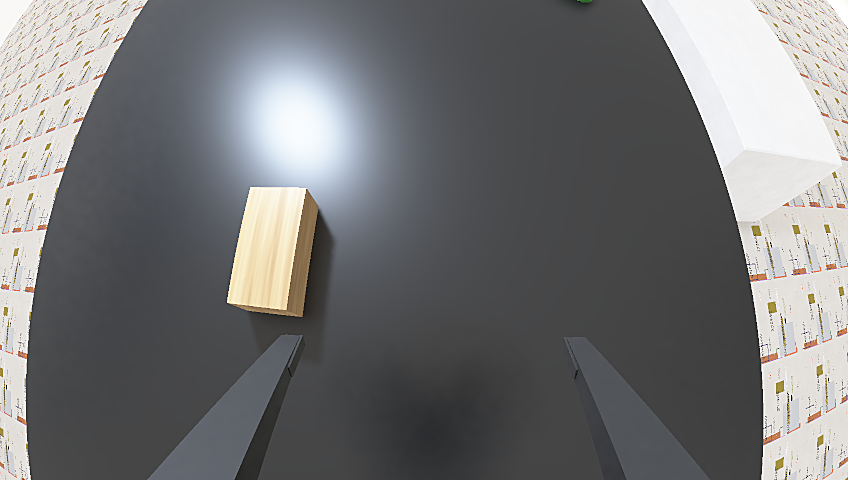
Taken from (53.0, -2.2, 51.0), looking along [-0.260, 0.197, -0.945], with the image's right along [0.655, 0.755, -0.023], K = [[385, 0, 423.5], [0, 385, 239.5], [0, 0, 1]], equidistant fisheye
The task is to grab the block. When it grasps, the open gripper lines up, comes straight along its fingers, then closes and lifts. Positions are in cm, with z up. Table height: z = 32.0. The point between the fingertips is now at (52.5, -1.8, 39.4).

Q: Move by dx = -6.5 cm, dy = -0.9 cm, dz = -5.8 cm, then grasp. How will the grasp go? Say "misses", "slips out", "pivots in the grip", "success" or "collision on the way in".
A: collision on the way in

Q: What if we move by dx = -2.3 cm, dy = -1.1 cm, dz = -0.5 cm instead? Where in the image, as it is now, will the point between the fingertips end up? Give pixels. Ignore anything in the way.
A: (361, 312)

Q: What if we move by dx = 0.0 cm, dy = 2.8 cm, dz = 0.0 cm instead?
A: (501, 284)

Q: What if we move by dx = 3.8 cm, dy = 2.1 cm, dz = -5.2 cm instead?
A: (527, 383)

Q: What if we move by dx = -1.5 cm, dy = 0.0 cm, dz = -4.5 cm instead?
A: (409, 323)
